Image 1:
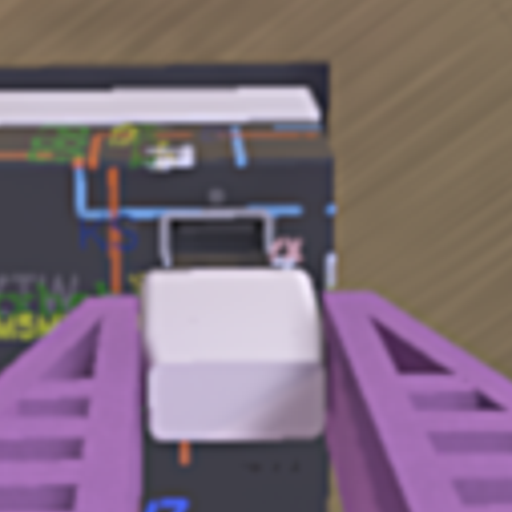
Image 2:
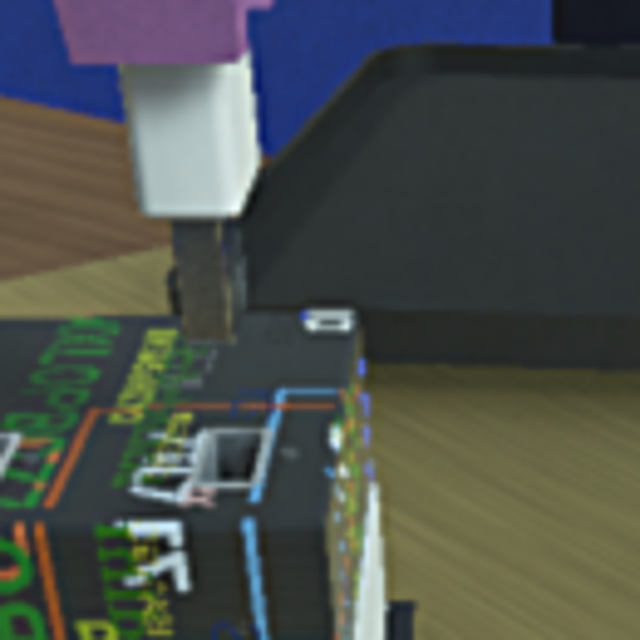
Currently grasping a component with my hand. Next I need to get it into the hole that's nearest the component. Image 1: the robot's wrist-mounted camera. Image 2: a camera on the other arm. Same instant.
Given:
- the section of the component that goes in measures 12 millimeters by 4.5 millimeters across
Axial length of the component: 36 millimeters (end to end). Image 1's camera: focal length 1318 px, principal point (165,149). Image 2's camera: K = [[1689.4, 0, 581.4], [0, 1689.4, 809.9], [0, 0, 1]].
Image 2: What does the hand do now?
It's lined up and straight, so guide it straight in.
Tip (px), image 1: (220,270)
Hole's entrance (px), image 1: (216,236)
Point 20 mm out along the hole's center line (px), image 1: (223,290)
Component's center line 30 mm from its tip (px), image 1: (233,372)
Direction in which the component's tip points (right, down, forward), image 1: [0.00, -0.24, 0.97]
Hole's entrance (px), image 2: (232,457)
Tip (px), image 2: (216,322)
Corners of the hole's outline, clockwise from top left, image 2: (213,432), (265,431), (252,483), (197,484)
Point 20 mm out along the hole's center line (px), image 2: (207,252)
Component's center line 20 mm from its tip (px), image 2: (191,97)
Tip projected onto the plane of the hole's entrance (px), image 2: (233,456)
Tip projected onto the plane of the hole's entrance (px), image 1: (215,235)
